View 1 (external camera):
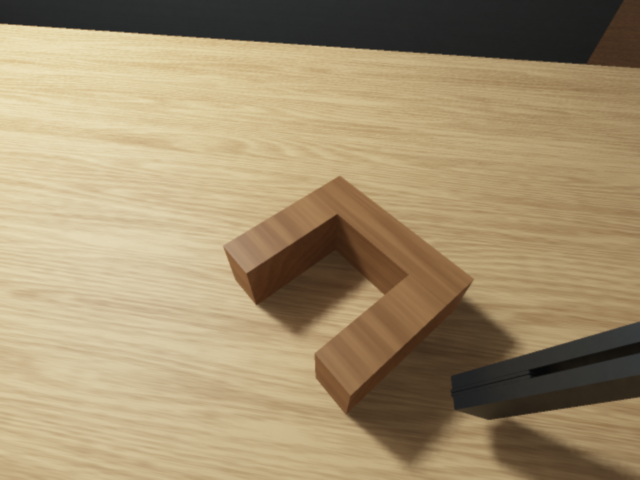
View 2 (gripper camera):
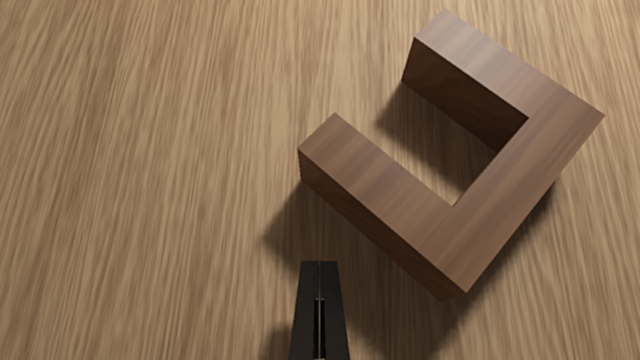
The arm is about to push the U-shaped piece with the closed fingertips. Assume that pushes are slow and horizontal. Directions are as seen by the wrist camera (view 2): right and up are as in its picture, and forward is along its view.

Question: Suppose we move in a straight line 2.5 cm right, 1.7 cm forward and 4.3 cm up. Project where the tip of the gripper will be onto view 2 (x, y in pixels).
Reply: [387, 156]

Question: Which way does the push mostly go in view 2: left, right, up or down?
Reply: up

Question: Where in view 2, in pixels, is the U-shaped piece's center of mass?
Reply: [455, 159]

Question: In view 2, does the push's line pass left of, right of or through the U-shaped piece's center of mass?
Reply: Left of it

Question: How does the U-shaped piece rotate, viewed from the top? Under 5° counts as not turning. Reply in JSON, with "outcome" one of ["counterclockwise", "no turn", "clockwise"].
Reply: {"outcome": "clockwise"}
